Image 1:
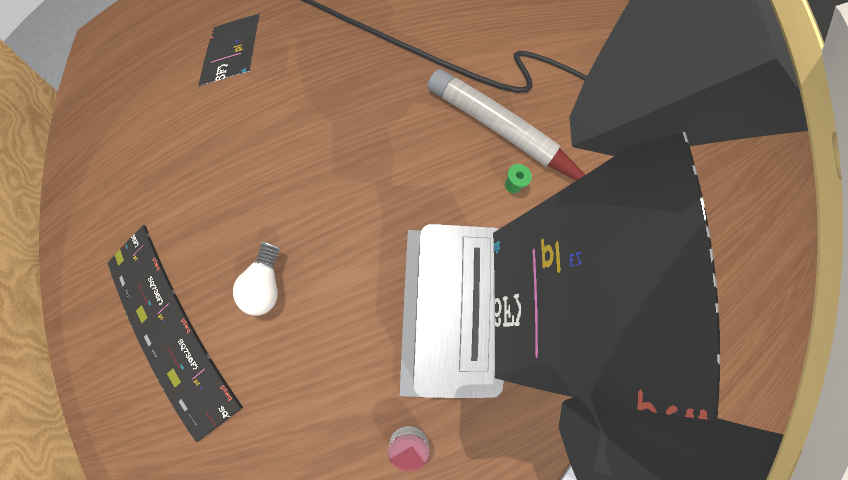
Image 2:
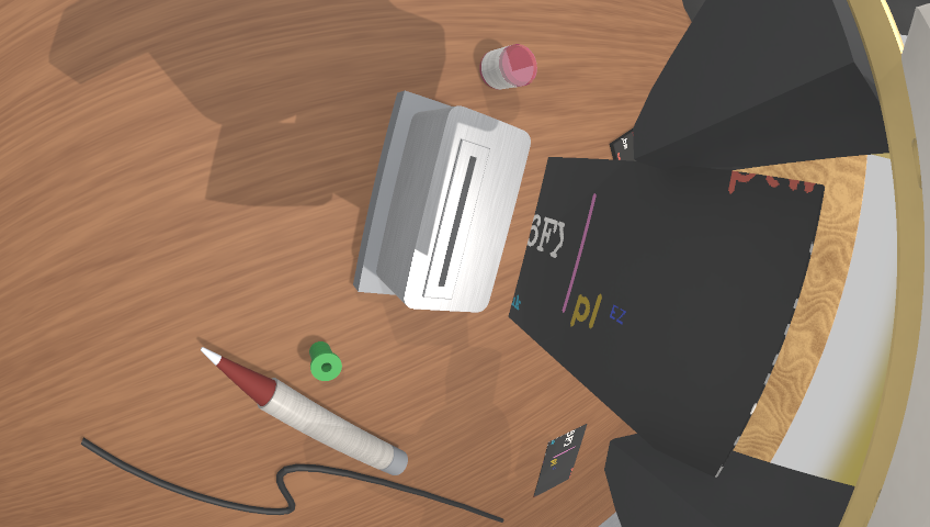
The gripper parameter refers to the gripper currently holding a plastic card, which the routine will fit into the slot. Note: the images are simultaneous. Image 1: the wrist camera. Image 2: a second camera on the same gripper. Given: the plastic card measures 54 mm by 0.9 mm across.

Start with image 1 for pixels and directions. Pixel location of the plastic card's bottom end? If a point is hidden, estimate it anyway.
(495, 304)
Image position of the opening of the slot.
(476, 303)
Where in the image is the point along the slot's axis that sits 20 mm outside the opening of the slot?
(484, 300)
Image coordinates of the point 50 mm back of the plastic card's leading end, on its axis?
(584, 287)
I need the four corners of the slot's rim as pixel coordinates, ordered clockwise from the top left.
(473, 247), (480, 247), (477, 360), (471, 360)
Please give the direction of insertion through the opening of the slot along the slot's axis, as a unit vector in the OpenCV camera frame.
[-0.04, 0.25, 0.97]
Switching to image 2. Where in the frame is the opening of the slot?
(456, 222)
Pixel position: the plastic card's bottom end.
(529, 238)
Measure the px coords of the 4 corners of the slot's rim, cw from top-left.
(470, 155), (476, 157), (444, 286), (437, 286)
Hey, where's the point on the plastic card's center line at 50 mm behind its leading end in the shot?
(635, 286)
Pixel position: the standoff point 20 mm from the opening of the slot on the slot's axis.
(483, 232)
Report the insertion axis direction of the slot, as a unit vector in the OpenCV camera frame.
[-0.50, -0.28, 0.82]
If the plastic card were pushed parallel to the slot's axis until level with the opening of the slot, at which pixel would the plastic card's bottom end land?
(461, 214)
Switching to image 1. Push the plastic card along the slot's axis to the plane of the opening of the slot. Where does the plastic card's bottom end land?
(473, 311)
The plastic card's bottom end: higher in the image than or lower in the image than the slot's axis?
Lower
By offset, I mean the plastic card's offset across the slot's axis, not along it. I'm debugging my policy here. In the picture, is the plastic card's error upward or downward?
Downward
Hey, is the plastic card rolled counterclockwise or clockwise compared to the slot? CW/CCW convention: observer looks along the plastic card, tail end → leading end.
Counterclockwise
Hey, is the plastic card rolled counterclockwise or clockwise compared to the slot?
Counterclockwise
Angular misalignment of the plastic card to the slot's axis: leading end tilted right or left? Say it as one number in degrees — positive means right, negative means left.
-12.0
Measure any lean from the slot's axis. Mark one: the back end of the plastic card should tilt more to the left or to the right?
left
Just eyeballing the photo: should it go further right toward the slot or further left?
It should go further right.
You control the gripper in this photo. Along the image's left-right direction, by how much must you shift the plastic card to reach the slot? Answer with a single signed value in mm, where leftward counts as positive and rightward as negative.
-1.2 mm
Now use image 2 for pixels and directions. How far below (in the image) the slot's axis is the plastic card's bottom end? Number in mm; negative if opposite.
-3.8
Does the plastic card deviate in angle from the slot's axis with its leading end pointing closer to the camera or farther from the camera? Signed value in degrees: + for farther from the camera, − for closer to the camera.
11.8
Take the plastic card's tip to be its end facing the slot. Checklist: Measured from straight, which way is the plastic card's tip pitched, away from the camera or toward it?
The tip is pitched 11.8° away from the camera.
